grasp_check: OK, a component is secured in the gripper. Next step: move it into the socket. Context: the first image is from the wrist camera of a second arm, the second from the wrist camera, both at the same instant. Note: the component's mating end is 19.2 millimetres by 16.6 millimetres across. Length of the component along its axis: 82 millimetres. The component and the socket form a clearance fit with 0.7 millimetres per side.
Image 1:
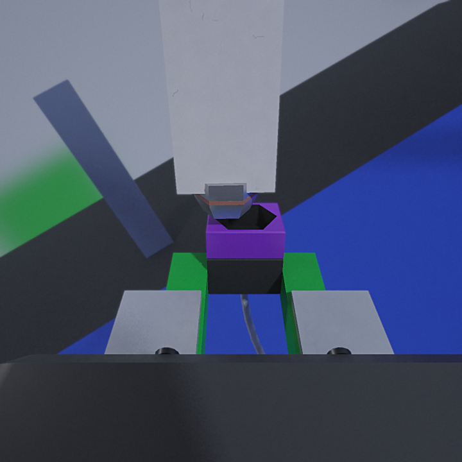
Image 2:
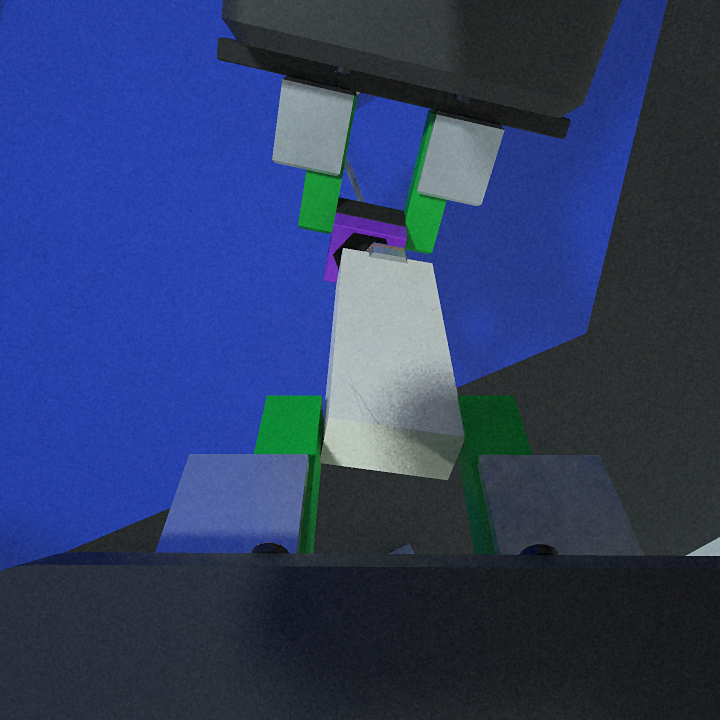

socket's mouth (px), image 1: (244, 216)
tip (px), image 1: (226, 209)
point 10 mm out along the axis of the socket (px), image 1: (245, 187)
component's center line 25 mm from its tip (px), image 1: (224, 127)
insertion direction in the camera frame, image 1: [0.00, 0.87, 0.49]
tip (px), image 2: (383, 262)
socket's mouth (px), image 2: (363, 260)
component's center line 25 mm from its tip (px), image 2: (384, 303)
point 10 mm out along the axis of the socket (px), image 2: (363, 275)
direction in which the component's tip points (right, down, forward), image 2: [0.01, -0.60, 0.80]
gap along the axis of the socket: 3.6 mm
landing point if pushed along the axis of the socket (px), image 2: (383, 257)
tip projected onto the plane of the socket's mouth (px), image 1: (226, 219)
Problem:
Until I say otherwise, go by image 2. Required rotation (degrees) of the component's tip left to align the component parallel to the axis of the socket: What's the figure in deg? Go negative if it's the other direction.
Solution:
-1
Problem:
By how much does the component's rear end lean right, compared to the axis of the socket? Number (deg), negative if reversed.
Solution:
1
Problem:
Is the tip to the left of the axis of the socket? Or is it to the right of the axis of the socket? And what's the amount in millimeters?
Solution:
6.2 mm right
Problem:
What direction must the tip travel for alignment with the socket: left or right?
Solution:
left
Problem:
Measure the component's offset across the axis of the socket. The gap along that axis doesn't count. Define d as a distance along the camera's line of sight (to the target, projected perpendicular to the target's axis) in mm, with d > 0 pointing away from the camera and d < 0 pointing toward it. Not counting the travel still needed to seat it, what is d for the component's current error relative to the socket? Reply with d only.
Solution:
-1.4
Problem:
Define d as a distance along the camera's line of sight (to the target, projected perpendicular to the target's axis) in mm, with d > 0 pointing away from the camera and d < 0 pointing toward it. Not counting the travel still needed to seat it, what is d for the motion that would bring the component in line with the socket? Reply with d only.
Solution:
1.4
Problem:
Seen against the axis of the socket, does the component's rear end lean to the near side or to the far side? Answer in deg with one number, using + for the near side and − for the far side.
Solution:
0
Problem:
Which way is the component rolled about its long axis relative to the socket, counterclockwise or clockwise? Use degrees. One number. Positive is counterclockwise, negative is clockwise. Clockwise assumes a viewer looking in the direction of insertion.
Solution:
1
